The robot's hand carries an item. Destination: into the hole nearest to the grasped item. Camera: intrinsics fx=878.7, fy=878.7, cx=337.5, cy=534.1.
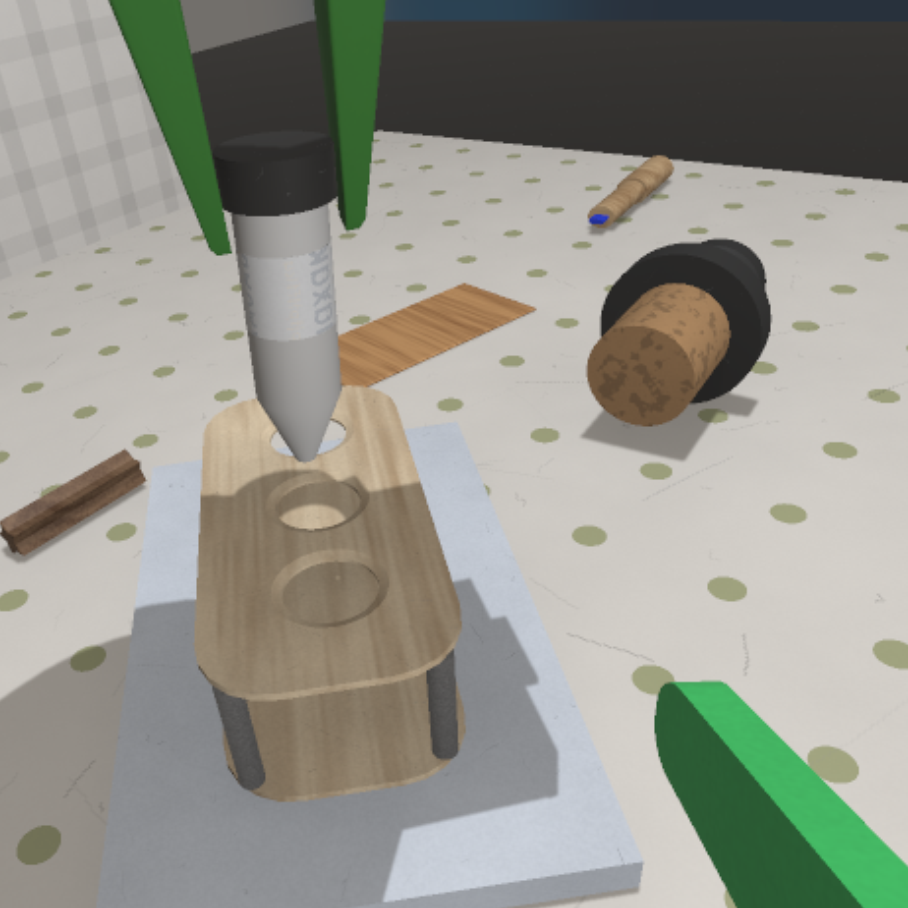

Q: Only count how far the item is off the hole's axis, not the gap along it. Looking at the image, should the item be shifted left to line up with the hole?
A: No
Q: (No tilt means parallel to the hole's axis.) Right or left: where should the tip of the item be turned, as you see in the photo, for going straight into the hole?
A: right
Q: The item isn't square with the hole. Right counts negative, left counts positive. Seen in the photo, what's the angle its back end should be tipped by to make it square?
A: 3°
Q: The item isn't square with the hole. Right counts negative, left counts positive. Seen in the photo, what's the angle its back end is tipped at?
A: -3°
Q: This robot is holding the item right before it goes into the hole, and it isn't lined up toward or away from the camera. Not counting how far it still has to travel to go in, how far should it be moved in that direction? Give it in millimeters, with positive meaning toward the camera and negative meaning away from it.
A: +5 mm
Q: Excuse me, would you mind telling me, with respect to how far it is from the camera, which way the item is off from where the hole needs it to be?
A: Too far from the camera
